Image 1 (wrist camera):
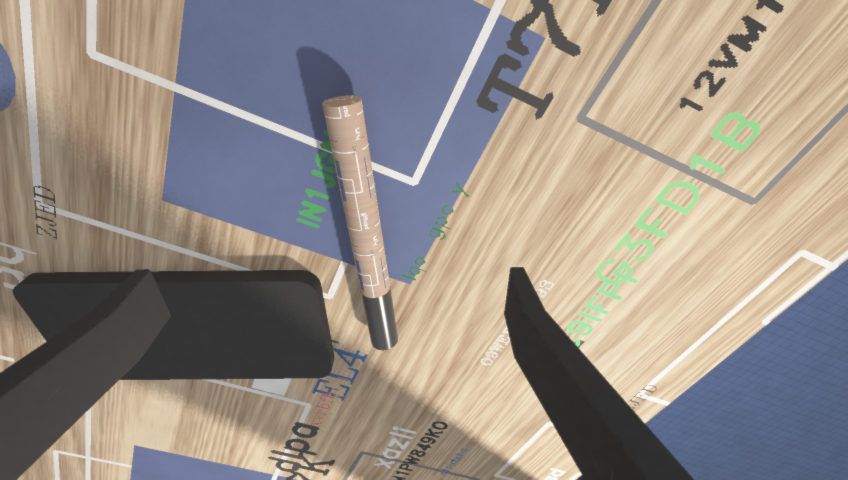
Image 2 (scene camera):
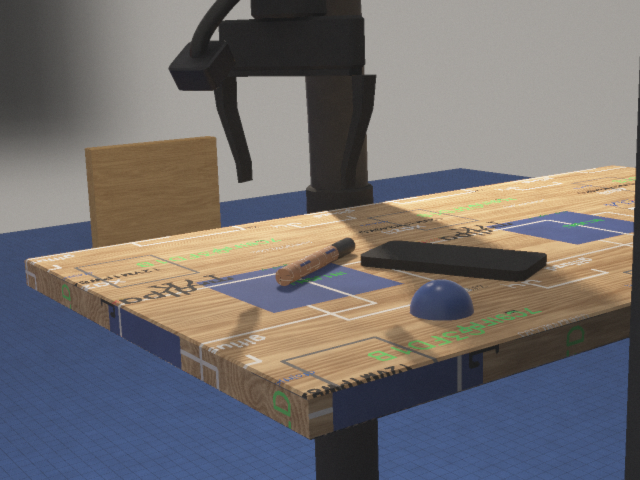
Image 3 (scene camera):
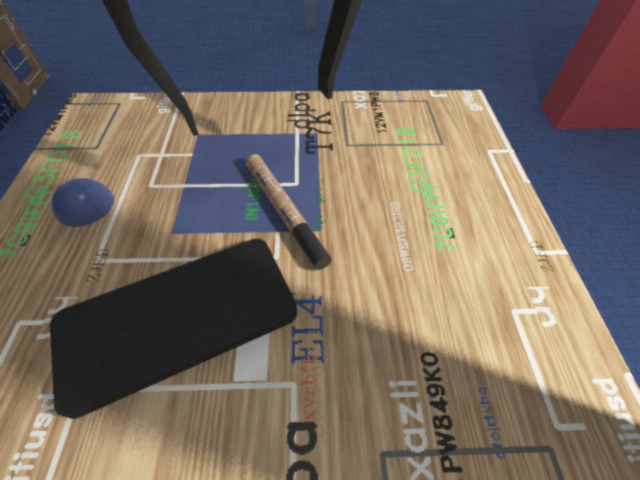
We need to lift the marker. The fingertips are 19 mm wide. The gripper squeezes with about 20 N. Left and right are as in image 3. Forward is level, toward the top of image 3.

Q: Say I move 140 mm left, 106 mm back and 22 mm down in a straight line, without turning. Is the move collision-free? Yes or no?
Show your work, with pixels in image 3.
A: Path of the gripper's tip: [262, 109] to [37, 232]
Height above the table: 86 mm to 64 mm
Nothing is in the way.
Answer: Yes
